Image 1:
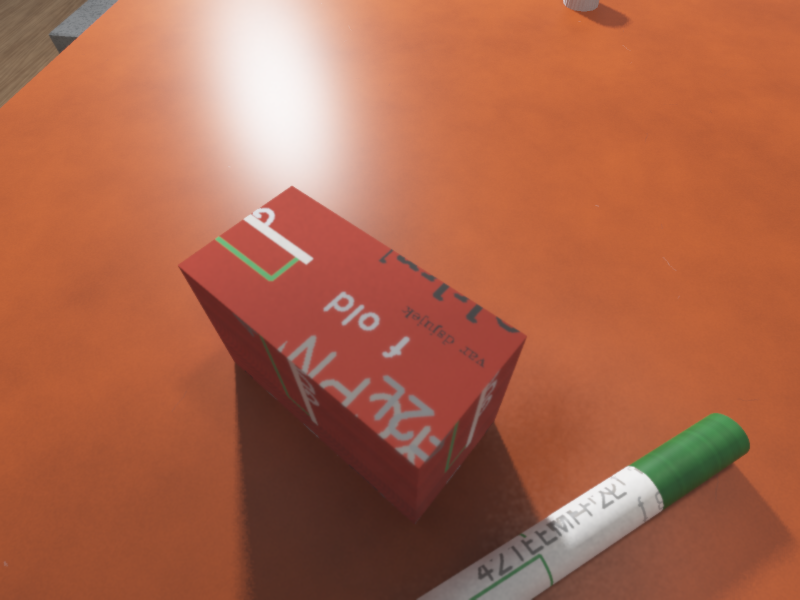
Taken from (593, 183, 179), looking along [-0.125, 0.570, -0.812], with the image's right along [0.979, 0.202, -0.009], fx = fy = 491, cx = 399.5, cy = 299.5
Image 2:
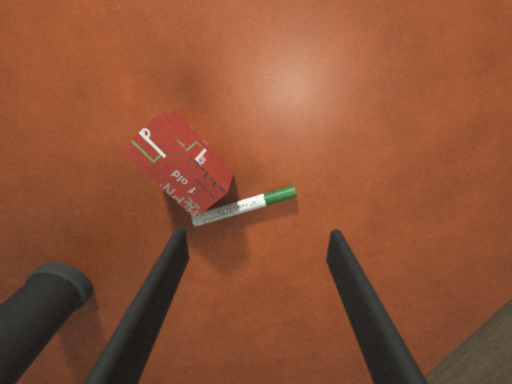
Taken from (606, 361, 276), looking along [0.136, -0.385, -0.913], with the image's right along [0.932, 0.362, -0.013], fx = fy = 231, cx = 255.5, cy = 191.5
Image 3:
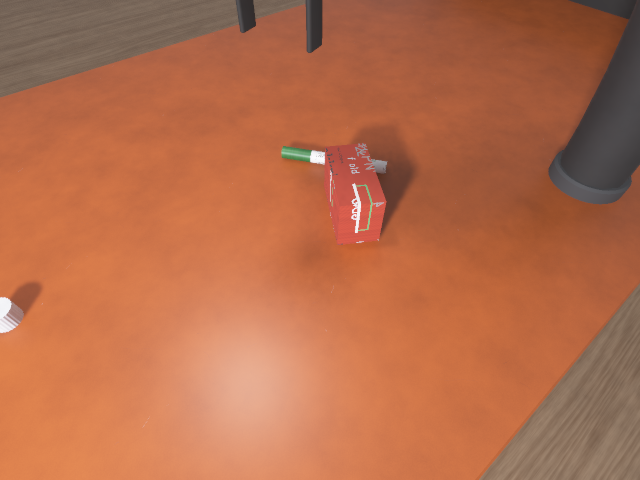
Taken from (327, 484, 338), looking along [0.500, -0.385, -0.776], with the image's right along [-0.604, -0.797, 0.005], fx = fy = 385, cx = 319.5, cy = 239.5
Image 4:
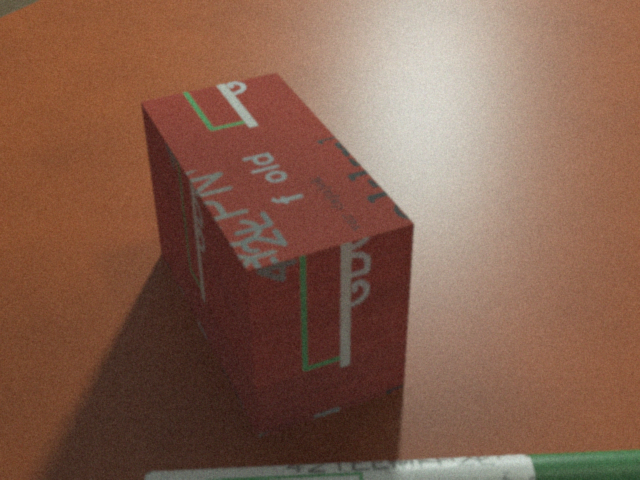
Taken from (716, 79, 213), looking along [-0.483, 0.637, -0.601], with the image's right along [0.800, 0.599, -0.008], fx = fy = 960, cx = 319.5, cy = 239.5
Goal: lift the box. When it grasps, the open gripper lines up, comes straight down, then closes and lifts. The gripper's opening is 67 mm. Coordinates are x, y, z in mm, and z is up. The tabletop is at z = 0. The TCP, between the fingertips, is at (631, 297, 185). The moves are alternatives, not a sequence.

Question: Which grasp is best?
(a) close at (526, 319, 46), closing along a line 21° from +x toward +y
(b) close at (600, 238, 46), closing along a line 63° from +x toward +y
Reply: (b)

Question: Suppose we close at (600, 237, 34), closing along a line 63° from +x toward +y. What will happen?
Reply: It's held firmly, and lifts cleanly.

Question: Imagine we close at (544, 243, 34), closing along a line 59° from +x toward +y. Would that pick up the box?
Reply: No.

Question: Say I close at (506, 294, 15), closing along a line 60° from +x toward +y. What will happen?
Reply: The fingers miss it, and close on air.

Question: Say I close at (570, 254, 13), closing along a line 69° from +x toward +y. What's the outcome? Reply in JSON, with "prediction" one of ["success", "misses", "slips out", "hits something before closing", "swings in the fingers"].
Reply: {"prediction": "success"}

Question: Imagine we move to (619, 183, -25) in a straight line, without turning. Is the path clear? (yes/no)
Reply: no

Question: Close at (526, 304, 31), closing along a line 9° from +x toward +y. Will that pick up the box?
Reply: No.

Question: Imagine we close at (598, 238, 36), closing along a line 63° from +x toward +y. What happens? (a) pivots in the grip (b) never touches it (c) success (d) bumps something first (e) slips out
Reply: c

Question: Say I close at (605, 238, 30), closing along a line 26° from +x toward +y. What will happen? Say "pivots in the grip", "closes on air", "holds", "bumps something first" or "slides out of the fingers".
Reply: bumps something first

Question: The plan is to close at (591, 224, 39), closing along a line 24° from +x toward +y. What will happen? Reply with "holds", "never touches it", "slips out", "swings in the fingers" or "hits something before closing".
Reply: slips out

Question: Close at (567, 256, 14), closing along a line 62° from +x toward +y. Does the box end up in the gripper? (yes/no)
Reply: yes

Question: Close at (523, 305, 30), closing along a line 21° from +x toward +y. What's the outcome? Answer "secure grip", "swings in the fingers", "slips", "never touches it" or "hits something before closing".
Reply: slips

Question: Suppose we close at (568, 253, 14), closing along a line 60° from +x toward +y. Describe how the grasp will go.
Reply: It's held firmly, and lifts cleanly.

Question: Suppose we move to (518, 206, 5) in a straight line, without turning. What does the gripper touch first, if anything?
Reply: The box

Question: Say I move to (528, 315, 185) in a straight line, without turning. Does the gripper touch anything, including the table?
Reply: No.
